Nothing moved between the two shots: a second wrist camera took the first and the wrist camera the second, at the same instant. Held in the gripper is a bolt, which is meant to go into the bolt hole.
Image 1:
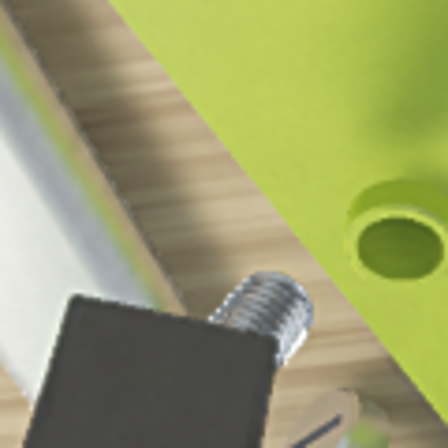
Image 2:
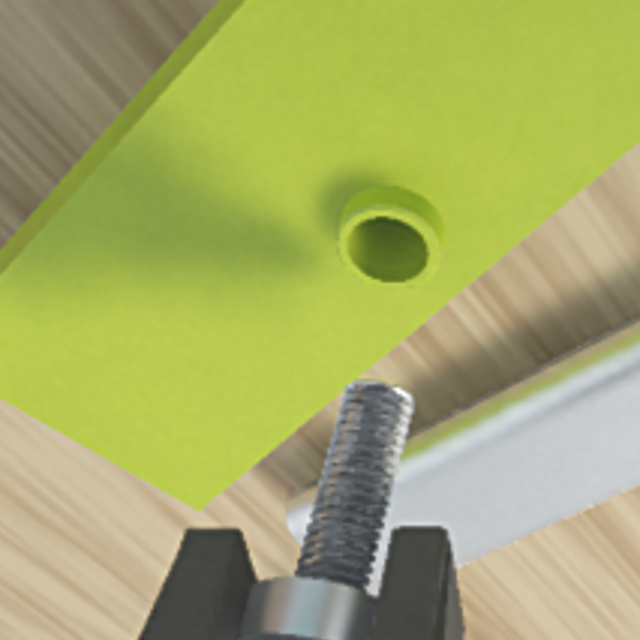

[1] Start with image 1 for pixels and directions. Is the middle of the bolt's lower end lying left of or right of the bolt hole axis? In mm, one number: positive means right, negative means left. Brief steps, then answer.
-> Tip at x=278, y=303, bolt hole at x=400, y=249
Gap along the axis ≈ 11.9 mm
Pushed straight in, it lands at x=294, y=219
Its miss has a component of 109.4 px left
Scale that way ≈ 9.82 px/mm
Offset = 109.4 / 9.82 = 11.1 mm
Answer: -11.1
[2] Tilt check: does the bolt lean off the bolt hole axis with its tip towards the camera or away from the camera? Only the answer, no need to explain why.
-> Away
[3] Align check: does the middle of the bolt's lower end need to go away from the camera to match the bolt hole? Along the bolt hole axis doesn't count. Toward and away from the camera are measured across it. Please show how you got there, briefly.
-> Image 1: tip at x=278, y=303, bolt hole at x=400, y=249
Image 2: tip at x=380, y=395, bolt hole at x=387, y=250
Let g be the gap along the axis, d the offset away from image 1's camera, and s the offset to the right in image 1
s ≈ -11.1 mm
In image 1 it looks 6.4 mm out along the axis: 0.7 g + 0.72 d + 0.03 s = 6.4
In image 2 it looks 15.8 mm out along the axis: 0.61 g - 0.36 d - 0.71 s = 15.8
Solving: g = 11.8 mm, d = -2.1 mm
Answer: Yes
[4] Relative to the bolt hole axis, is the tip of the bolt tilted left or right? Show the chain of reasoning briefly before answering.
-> Tip at x=278, y=303
10 mm back along its center line: x=230, y=360
If it were straight, that would be at x=263, y=382
The difference has a component of 35.4 px left
At about 11.11 px/mm, that's 35.4 / 11.11 = 3.2 mm
Its rear end leans asin(3.2 / 10) = 19° that way, so its tip points right
Answer: Right
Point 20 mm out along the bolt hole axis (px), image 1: x=383, y=397
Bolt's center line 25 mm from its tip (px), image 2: x=325, y=606
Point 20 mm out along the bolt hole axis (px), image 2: x=357, y=365
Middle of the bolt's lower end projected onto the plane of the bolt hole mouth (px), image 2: x=396, y=328
